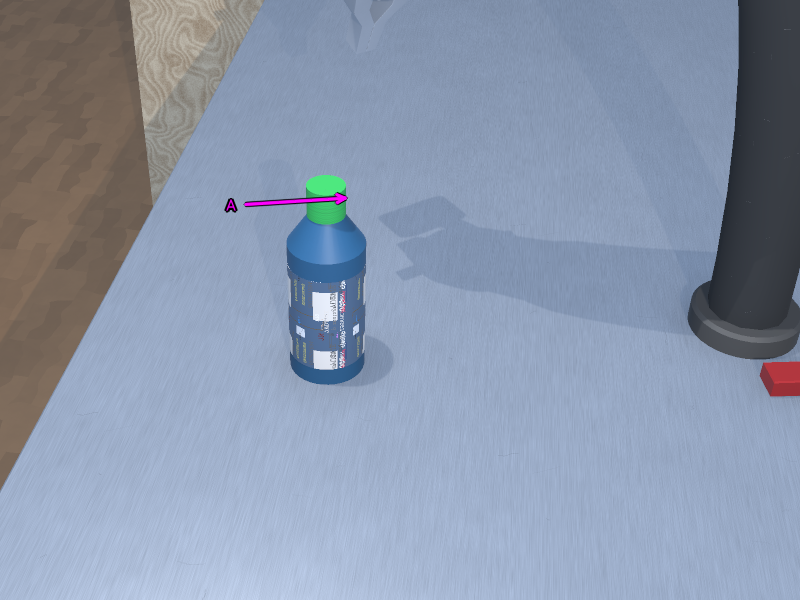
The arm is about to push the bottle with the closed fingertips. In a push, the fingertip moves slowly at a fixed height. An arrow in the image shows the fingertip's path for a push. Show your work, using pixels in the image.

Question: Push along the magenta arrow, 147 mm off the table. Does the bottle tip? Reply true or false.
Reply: Center of mass: [326, 292]
Path: [245, 204] to [344, 198]
The push is 147 mm up, and the edge of the base is 29 mm past the center of mass.
Tipping takes table friction over about 0.2, and most tables have more.
Answer: true
